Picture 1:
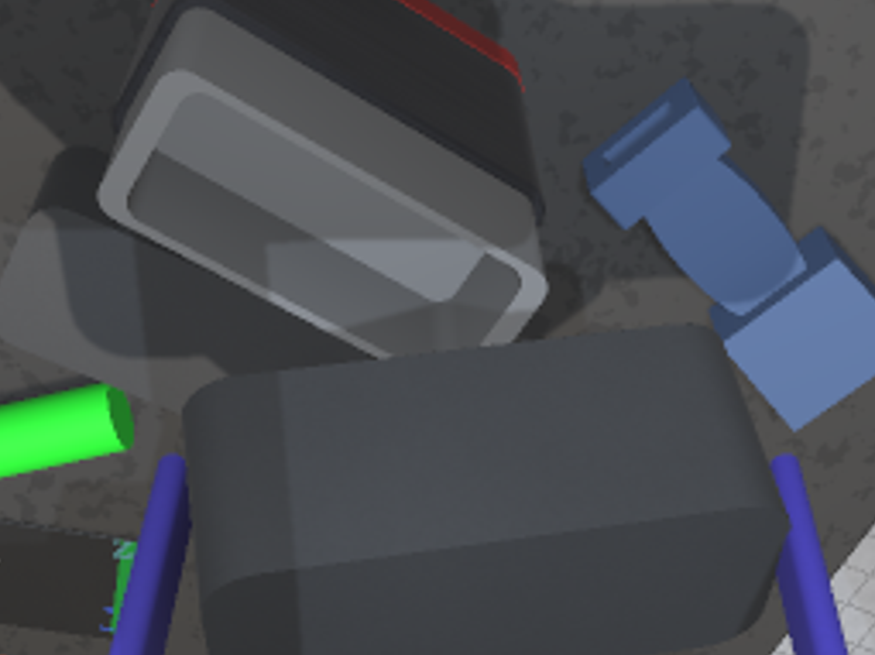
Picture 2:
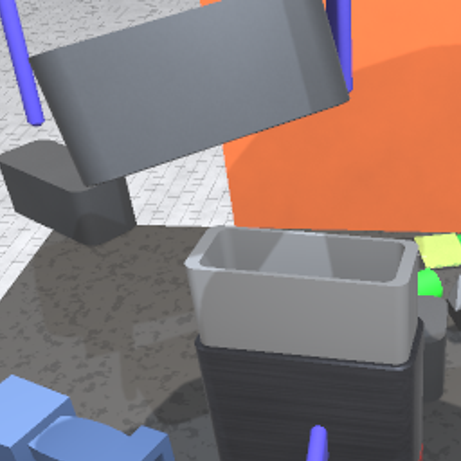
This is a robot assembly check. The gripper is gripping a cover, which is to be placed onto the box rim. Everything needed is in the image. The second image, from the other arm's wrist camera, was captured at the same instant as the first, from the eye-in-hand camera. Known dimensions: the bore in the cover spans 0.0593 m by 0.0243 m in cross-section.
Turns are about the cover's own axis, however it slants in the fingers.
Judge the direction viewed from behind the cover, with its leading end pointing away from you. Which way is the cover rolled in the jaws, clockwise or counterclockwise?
clockwise
